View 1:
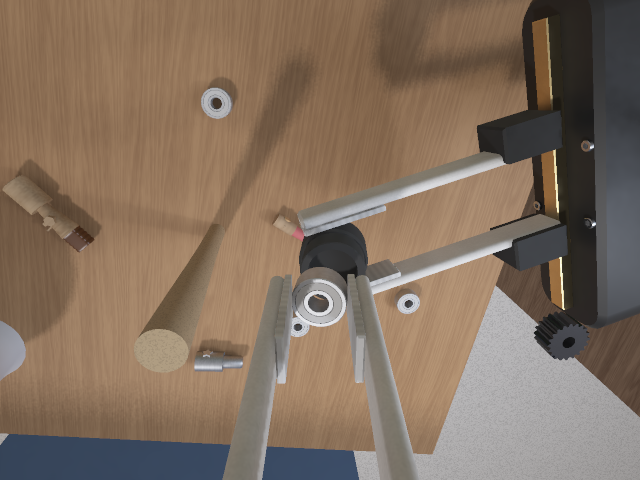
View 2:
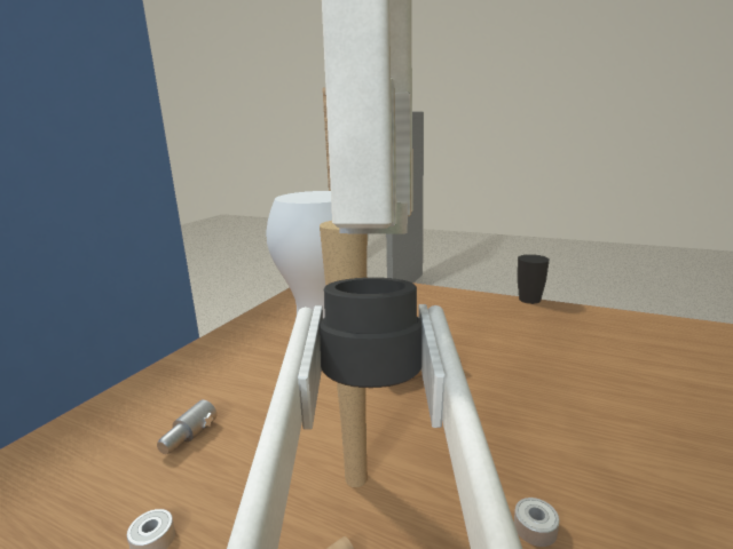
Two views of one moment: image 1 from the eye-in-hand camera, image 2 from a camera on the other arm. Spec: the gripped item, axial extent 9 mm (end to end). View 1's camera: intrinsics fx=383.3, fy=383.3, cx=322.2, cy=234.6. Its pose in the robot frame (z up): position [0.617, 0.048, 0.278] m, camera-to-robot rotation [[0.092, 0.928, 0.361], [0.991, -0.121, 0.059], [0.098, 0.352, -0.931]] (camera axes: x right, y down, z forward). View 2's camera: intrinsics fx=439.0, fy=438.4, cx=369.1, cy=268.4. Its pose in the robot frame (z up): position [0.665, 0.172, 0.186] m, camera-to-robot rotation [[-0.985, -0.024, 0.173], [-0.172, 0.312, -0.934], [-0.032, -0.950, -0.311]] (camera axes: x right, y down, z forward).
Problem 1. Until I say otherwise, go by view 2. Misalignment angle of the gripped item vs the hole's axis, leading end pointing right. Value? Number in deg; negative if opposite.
-1.1

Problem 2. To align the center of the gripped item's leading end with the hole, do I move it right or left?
Left

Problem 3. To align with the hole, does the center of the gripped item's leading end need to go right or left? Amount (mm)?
1 mm left

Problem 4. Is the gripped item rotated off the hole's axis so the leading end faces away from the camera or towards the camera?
Towards

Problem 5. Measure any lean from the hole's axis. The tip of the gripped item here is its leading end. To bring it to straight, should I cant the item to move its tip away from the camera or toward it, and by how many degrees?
Tip away from the camera, 3.7°

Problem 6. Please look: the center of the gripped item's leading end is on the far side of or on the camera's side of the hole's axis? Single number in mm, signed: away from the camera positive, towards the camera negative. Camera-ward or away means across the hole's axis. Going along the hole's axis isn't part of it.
+4

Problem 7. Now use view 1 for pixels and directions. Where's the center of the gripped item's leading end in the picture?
(321, 290)

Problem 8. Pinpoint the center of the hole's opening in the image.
(332, 272)

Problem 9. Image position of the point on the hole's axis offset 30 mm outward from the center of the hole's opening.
(330, 315)

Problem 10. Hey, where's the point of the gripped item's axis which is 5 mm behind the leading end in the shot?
(319, 298)

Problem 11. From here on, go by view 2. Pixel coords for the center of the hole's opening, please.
(370, 285)

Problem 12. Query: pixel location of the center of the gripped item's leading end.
(373, 233)

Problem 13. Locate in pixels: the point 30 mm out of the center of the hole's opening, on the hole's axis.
(368, 176)

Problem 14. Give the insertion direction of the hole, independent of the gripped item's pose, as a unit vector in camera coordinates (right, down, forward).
[0.01, 0.98, 0.17]

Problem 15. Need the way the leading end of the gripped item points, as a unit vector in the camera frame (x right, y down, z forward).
[0.00, 0.99, 0.11]

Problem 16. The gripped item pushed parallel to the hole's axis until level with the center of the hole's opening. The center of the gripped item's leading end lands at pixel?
(373, 283)

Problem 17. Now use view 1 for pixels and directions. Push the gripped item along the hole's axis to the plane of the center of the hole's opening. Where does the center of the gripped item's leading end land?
(323, 272)

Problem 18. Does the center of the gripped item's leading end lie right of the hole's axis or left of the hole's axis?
Left

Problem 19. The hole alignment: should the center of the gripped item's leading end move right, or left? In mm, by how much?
4 mm right

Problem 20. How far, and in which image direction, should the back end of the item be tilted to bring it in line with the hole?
3.9° to the right

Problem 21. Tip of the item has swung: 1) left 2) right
2
